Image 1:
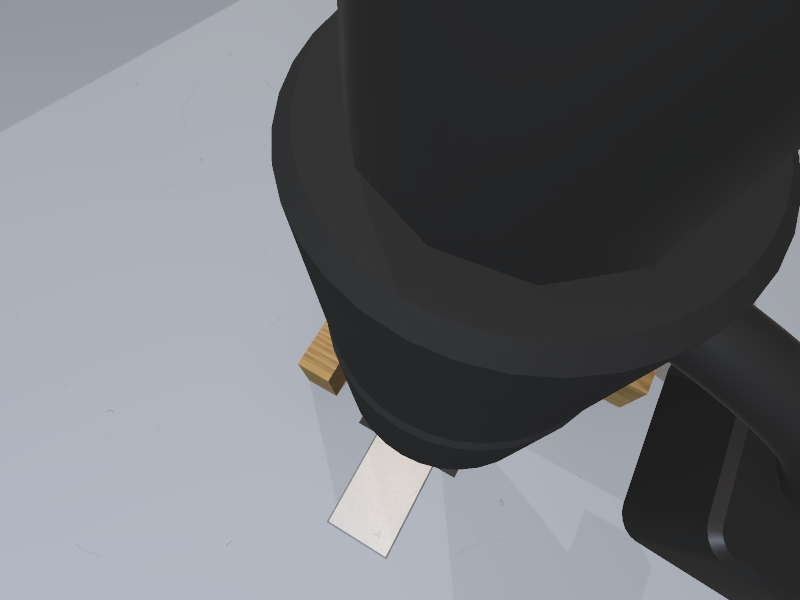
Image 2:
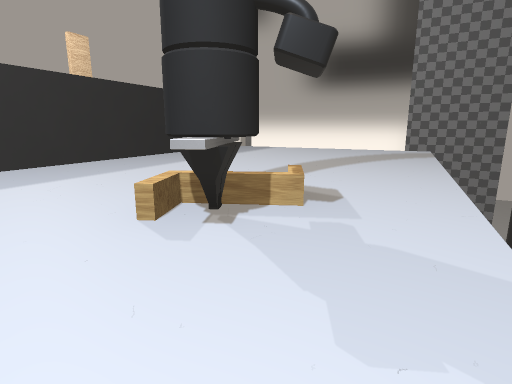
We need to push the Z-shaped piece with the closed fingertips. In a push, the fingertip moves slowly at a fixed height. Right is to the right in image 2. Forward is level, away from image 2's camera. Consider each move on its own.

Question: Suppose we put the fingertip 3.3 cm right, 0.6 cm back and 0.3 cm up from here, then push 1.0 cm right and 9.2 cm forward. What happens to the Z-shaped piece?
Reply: It slides, and turns counterclockwise by about 45° (seen from above).

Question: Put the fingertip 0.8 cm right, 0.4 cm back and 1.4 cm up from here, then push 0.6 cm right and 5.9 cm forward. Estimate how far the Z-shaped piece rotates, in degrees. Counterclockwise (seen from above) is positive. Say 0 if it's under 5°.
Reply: 0

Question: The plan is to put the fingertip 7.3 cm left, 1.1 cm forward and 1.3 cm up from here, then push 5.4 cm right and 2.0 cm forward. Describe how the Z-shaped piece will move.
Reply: It slides along with almost no turn.

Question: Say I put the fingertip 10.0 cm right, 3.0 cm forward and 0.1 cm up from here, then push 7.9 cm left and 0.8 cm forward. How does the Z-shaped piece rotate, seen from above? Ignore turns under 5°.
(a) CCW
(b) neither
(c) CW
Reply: b

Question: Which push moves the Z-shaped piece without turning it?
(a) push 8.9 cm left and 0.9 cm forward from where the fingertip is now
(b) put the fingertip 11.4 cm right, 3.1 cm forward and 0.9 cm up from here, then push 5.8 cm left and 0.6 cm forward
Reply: (b)

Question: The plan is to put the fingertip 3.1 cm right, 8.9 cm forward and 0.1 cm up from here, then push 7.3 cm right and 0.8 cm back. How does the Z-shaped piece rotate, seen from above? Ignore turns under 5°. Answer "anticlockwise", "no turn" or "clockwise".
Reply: clockwise

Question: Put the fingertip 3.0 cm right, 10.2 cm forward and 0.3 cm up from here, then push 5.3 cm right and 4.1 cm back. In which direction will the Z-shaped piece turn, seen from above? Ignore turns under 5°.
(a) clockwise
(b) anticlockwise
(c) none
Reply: a

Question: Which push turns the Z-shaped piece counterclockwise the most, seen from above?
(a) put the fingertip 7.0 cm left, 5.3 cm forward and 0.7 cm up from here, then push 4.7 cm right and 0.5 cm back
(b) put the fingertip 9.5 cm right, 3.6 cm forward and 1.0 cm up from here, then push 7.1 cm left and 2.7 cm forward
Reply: (b)

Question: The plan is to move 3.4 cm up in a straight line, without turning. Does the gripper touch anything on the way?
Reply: No.

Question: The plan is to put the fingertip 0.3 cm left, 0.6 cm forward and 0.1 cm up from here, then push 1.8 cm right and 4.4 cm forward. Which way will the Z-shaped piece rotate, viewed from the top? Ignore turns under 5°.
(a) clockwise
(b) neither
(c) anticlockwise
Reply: b
